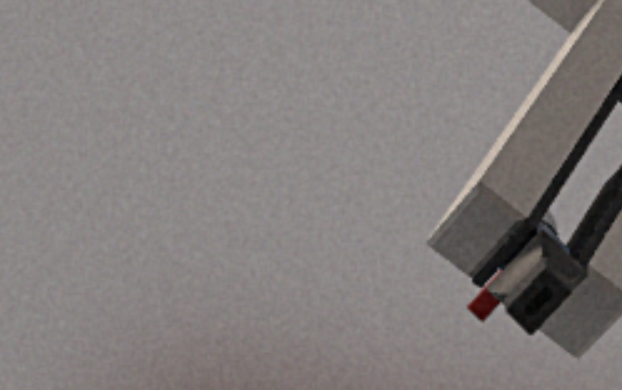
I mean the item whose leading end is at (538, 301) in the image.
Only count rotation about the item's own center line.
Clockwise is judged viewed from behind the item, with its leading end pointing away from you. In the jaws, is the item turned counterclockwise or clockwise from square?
Counterclockwise

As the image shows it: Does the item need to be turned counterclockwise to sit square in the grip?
Yes

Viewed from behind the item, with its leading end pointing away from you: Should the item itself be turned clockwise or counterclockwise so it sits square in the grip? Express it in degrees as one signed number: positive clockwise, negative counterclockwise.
5.9

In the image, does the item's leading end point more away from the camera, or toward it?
Toward
